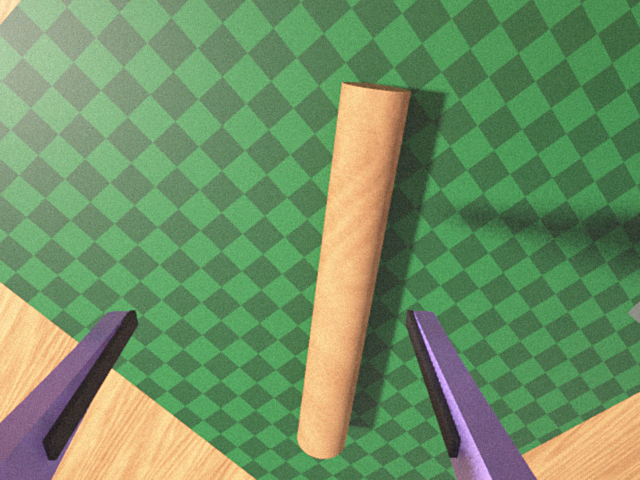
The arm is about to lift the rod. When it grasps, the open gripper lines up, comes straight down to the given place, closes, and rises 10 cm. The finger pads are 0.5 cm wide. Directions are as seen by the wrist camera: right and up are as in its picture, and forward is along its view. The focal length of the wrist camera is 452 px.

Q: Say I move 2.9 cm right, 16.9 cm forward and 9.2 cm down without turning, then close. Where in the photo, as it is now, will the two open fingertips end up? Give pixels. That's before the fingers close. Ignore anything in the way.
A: [290, 417] and [400, 416]

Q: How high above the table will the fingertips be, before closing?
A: 0.7 cm

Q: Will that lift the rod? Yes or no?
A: Yes
